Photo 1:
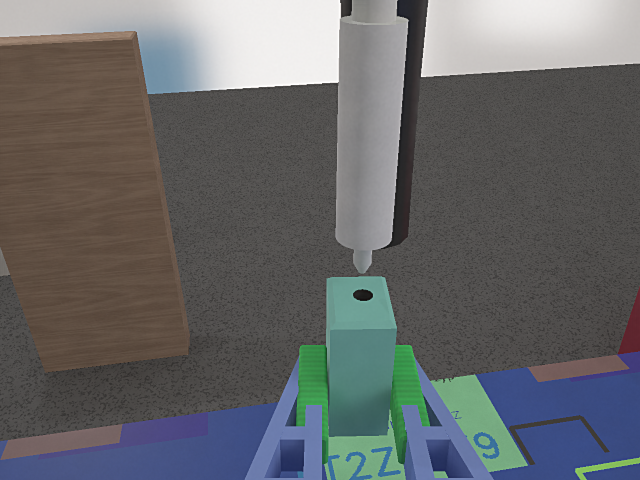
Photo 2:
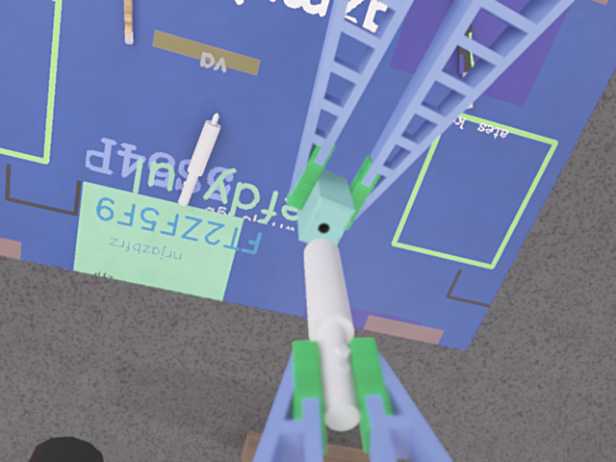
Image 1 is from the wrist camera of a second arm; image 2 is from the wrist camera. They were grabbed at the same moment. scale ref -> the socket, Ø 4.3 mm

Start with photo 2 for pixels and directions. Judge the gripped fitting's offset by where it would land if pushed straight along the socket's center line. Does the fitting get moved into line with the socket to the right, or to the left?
right
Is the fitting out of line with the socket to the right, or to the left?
left
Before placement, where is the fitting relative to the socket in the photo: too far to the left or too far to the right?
It's too far to the left.
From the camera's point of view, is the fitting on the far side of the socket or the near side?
The far side
